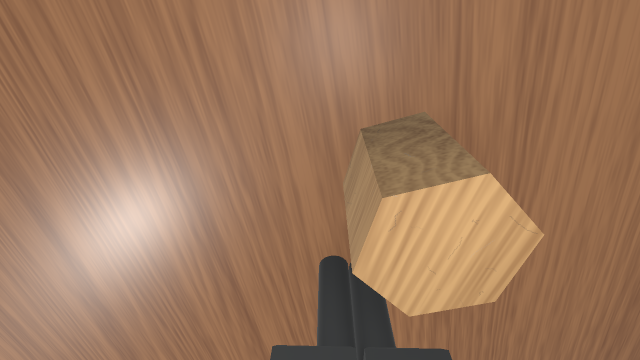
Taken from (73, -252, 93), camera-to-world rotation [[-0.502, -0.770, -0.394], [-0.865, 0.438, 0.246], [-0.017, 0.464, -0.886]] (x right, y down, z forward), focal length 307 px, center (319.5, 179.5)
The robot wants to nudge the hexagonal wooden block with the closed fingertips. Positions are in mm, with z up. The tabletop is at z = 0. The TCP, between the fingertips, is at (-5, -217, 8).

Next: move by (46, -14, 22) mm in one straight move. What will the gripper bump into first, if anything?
The hexagonal wooden block

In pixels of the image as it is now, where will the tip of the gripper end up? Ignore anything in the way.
(316, 198)

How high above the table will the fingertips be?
30 mm

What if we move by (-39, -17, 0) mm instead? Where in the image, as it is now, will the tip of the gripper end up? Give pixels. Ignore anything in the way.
(428, 321)

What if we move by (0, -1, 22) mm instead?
(356, 325)

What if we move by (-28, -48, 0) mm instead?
(497, 276)

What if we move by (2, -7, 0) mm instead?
(362, 264)

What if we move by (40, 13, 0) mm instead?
(257, 212)
